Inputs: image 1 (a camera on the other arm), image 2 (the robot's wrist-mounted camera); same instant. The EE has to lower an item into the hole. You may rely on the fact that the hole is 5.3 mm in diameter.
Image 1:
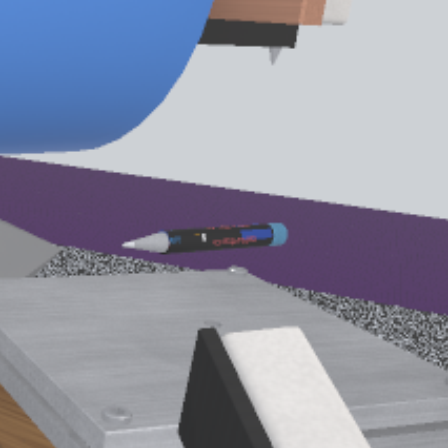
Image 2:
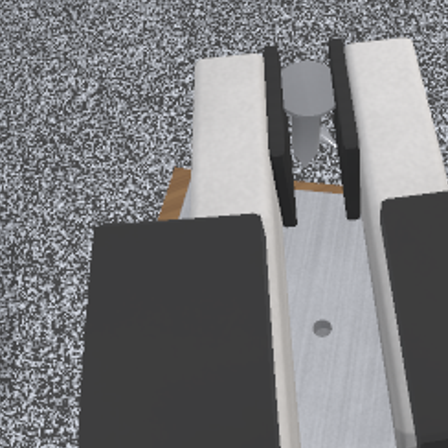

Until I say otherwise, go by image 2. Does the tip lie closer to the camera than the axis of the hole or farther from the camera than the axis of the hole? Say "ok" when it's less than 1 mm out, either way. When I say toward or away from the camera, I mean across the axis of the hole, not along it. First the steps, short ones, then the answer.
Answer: Image 2: tip at (305, 166), hole at (322, 328)
Image 1: tip at (272, 64), hole at (212, 323)
Let g be the gap along the axis, d the offset away from image 2's camera, and s the offset to the right in image 2
s ≈ 1.3 mm
In image 2 it looks 30.9 mm out along the axis: 0.37 g + 0.93 d - 0.01 s = 30.9
In image 1 it looks 71.0 mm out along the axis: 0.95 g + 0.25 d - 0.19 s = 71.0
Solving: g = 74.0 mm, d = 3.8 mm
Final answer: farther
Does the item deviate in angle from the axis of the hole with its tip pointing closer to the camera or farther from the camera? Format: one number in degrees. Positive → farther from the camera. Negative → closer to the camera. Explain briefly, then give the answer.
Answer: If it were straight, the item would be seen about 35° from end-on
It's seen about 28° from end-on
Its back end leans 35 - 28 = 7° closer to the camera, so its tip points farther from the camera
Final answer: 7
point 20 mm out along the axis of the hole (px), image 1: (224, 258)
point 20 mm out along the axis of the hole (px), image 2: (317, 300)
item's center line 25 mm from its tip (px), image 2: (307, 93)
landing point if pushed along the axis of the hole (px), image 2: (325, 314)
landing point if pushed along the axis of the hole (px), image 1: (225, 323)
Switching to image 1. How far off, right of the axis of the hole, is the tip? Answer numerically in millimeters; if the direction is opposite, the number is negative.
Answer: 3.6
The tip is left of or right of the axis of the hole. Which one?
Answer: right
